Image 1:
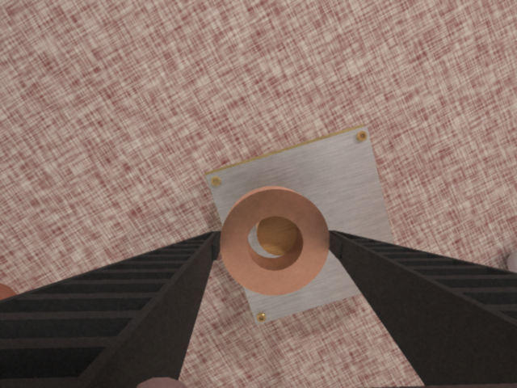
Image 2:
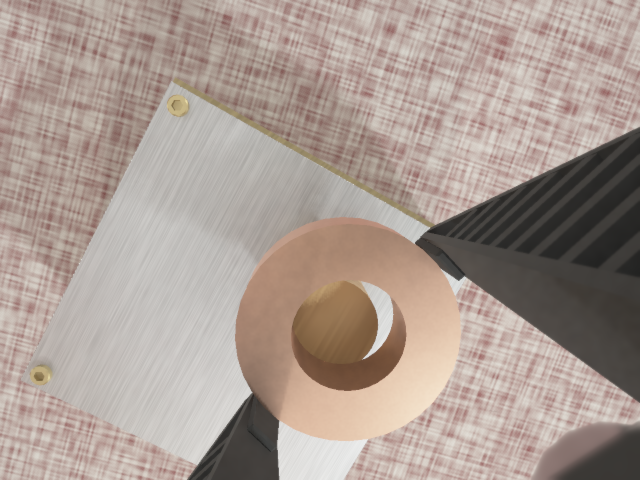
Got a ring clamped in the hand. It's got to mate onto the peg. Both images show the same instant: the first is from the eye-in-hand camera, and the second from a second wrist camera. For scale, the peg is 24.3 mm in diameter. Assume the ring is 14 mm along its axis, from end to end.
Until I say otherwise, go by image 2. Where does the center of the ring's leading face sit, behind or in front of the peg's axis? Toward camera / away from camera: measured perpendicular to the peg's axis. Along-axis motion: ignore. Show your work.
Image 2: leading end at (342, 315), peg at (329, 326)
Image 1: leading end at (272, 234), peg at (280, 233)
Let g be the gap along the axis, d the offset away from image 2's camera, and s the offset to the right in image 2
s ≈ 3.7 mm
In image 2 it looks -1.9 mm out along the axis: 0.33 g + 0.94 d - 0.04 s = -1.9
In image 1 it looks -1.1 mm out along the axis: 0.33 g - 0.57 d - 0.75 s = -1.1
Solving: g = 1.2 mm, d = -2.3 mm
Final answer: in front

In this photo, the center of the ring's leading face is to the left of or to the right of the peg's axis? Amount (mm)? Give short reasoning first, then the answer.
Leading end at (342, 315), peg at (329, 326)
Gap along the axis ≈ 1.3 mm
Pushed straight on, it lands at (342, 314)
Its miss has a component of 14.7 px to the right
Scale that way ≈ 3.99 px/mm
Offset = 14.7 / 3.99 = 3.7 mm
Final answer: right, 3.7 mm
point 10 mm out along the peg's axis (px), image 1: (283, 239)
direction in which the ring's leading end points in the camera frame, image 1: [-0.03, -0.13, 0.99]
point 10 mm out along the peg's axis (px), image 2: (332, 340)
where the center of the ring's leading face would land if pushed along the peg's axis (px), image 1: (272, 233)

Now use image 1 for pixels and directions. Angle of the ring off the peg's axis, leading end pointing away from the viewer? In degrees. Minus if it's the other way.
0
